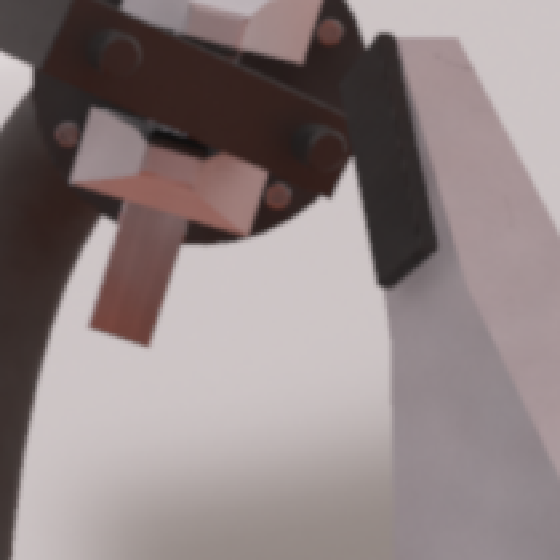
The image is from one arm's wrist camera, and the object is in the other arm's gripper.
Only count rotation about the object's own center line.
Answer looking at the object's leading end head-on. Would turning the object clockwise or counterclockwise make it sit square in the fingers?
counterclockwise
